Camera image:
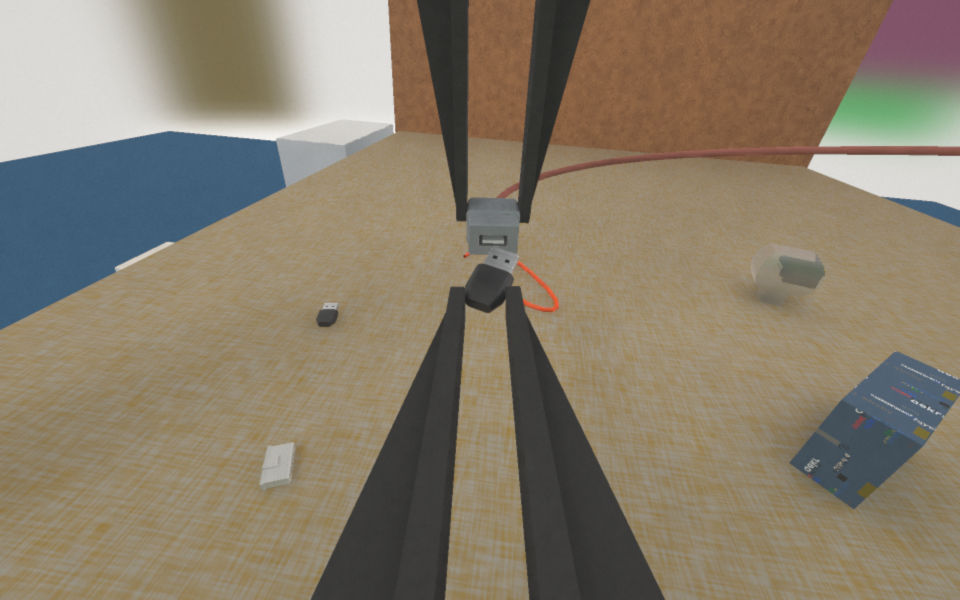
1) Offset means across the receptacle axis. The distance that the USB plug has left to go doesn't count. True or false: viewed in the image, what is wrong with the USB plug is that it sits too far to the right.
True
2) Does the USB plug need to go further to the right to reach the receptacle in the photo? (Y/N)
N
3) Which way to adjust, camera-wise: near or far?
Near.
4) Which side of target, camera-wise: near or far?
Far.
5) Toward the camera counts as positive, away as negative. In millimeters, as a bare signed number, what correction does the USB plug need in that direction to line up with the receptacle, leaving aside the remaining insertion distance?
1.5
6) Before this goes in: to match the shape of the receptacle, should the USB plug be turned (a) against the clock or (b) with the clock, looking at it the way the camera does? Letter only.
a
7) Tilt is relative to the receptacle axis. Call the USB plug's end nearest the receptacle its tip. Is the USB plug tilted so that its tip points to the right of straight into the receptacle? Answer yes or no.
yes
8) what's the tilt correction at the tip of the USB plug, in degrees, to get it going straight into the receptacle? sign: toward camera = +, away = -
-16°
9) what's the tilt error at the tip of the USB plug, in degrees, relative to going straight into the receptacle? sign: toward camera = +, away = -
+16°
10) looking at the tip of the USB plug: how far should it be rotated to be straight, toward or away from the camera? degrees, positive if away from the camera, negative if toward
+16°
